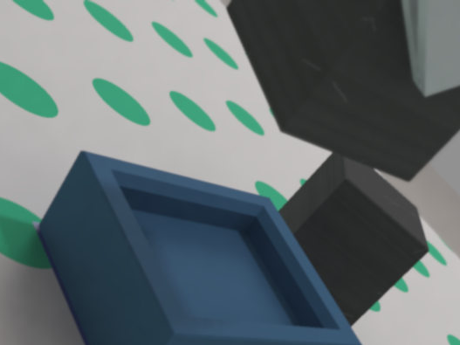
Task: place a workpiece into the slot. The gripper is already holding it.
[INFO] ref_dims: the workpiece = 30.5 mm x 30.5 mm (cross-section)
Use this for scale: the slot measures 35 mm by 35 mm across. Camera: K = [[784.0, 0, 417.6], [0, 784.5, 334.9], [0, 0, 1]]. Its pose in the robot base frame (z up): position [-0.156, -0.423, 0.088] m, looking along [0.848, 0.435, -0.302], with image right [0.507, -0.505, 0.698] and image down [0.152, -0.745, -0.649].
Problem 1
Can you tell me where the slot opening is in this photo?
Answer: (230, 252)
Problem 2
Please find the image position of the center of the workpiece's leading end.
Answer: (319, 99)
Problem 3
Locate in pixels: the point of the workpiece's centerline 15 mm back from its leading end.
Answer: (372, 35)
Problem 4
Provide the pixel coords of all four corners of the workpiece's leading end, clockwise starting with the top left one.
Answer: (227, 12), (349, 74), (405, 181), (280, 132)
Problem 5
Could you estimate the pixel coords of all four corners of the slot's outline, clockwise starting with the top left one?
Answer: (123, 177), (260, 210), (329, 322), (191, 309)
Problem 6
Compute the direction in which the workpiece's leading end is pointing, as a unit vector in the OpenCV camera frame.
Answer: [-0.66, 0.58, 0.48]
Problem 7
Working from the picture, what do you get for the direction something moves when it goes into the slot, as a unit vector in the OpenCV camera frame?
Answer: [-0.61, 0.66, 0.43]
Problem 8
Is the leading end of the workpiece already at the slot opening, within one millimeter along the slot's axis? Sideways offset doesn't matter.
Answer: no
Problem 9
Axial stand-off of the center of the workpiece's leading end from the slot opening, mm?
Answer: 37.7 mm
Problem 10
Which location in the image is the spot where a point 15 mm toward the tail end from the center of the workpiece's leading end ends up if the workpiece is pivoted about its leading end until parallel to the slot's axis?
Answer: (368, 29)
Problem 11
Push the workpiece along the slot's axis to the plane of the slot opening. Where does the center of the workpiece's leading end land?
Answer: (212, 250)
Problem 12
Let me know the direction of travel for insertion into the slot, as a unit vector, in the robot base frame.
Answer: [0.15, 0.00, -0.99]
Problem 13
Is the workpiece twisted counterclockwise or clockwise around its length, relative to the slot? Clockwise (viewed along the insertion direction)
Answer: clockwise
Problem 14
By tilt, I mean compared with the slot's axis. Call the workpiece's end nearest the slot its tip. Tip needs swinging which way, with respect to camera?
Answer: Toward the camera.
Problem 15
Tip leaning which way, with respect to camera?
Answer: Away from the camera.
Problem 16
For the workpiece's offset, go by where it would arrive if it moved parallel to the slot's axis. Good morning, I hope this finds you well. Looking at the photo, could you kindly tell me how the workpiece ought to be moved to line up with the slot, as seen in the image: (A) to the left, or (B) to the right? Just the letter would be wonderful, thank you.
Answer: B
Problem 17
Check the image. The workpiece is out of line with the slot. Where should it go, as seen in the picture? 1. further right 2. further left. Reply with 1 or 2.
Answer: 1
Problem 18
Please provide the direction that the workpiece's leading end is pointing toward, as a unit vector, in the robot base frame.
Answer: [0.16, 0.11, -0.98]
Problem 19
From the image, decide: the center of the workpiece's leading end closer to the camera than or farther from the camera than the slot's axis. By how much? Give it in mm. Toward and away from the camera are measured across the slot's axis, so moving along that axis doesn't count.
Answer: 3.3 mm closer
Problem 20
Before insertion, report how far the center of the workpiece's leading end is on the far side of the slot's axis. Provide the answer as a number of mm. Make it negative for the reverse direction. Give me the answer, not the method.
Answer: -3.3
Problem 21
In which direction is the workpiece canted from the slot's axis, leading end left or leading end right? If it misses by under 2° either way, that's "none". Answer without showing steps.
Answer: left
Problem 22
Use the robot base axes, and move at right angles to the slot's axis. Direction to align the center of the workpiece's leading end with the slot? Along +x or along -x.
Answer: +x
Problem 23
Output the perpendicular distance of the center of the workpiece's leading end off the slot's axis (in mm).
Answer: 4.5
